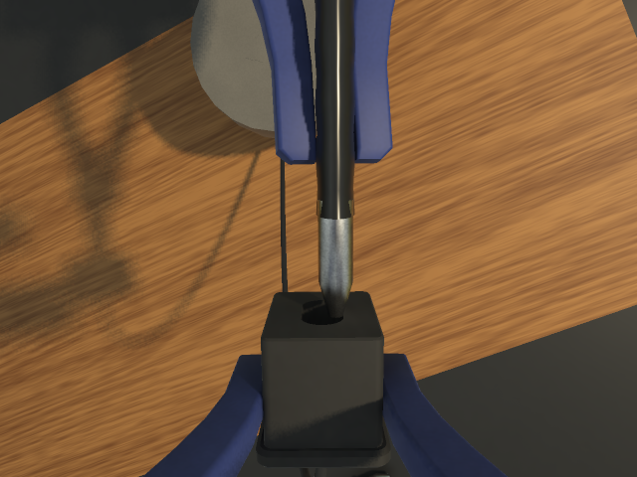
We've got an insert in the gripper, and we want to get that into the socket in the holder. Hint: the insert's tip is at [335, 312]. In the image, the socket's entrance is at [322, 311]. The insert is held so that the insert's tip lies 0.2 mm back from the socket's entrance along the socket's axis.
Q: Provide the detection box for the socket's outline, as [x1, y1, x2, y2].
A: [300, 300, 343, 324]

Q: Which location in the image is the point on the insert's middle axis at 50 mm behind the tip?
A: [334, 42]

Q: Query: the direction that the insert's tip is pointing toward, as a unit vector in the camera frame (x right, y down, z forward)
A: [0.01, 0.98, 0.18]

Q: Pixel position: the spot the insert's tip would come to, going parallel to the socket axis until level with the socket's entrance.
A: [335, 313]

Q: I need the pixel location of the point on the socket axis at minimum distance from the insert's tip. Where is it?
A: [322, 310]

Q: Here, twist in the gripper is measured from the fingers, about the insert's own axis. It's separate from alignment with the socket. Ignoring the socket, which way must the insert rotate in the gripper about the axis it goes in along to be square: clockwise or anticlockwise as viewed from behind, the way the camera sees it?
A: anticlockwise

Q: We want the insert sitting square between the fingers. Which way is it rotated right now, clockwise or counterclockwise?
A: Right now it's rotated clockwise, by 13.2°.

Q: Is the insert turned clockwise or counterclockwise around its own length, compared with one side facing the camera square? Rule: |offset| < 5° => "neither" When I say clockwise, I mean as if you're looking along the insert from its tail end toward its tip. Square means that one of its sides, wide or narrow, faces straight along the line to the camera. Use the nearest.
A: neither

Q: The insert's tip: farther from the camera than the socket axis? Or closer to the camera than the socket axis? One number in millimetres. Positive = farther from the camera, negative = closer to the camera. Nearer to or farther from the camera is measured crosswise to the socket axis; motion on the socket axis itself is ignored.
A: -1.1
